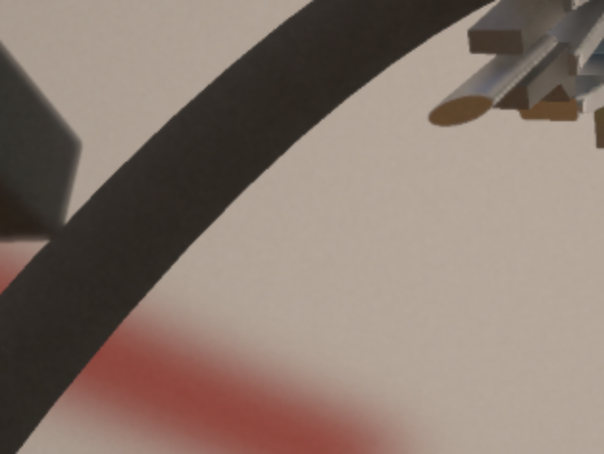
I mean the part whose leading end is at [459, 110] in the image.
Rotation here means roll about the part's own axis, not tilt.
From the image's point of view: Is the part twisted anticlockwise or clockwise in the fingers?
Anticlockwise
